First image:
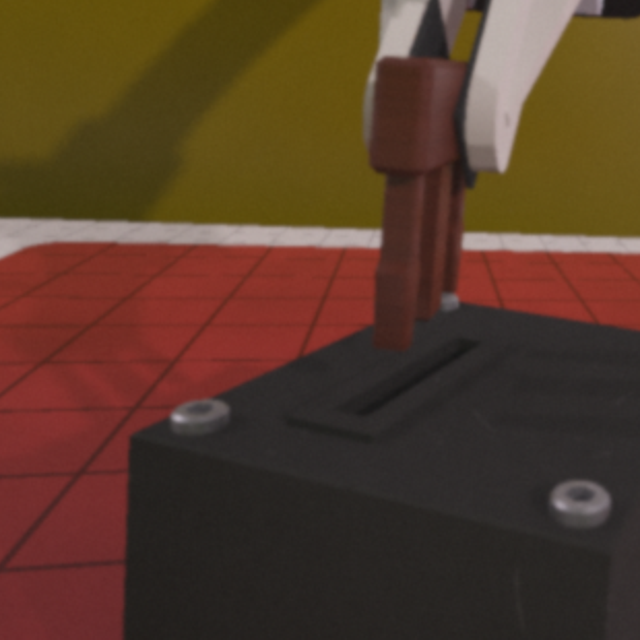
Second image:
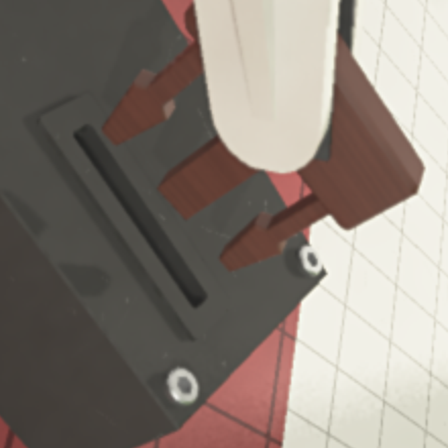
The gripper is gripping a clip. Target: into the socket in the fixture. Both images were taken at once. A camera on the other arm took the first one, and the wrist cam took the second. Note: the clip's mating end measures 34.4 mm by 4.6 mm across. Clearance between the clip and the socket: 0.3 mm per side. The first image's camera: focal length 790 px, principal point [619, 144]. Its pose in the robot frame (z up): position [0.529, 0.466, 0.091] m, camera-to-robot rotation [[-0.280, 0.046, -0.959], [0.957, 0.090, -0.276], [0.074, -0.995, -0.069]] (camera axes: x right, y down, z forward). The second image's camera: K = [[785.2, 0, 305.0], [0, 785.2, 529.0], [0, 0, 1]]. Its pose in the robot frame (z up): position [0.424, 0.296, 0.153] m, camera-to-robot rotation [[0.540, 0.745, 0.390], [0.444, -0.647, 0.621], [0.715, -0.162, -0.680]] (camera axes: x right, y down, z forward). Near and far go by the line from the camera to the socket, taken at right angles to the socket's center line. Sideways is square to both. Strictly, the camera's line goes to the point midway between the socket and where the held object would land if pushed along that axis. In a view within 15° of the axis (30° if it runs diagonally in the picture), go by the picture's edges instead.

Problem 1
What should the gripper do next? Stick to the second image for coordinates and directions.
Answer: Roll the clip 15° clockwise, as seen from its tail end. Then slide it straight in.
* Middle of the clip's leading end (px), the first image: [420, 314]
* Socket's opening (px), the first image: [417, 371]
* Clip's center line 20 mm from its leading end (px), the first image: [430, 186]
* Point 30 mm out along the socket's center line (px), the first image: [428, 179]
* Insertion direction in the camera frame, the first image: [-0.07, 0.99, 0.07]
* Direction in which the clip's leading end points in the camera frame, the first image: [-0.10, 0.99, 0.09]
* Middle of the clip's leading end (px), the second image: [174, 197]
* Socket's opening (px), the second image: [144, 220]
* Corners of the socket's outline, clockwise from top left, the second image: [70, 132], [89, 122], [209, 297], [194, 310]
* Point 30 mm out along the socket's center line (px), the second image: [257, 135]
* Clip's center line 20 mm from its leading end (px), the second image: [255, 139]
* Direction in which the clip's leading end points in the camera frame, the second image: [-0.74, 0.17, 0.65]
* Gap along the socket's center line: 9 mm
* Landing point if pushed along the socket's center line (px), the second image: [144, 220]
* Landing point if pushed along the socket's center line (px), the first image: [417, 371]
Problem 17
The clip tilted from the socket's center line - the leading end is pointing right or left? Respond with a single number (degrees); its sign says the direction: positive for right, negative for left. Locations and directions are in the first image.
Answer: -1
